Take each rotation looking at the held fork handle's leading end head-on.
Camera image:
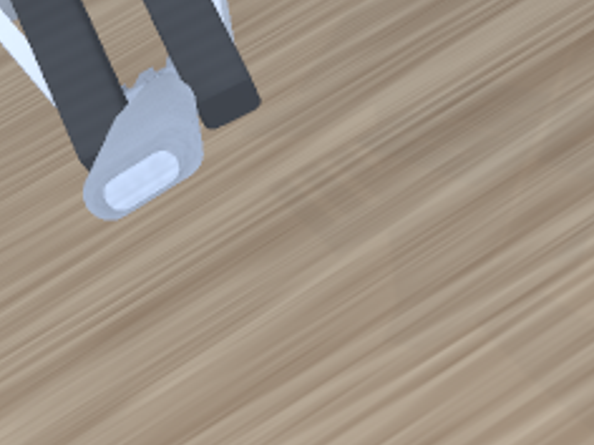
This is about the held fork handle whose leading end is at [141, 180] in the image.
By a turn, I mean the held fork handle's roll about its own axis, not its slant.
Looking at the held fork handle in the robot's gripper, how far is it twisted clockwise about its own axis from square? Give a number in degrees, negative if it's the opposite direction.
-6

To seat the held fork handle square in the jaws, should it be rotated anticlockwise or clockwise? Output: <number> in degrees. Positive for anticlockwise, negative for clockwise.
-6
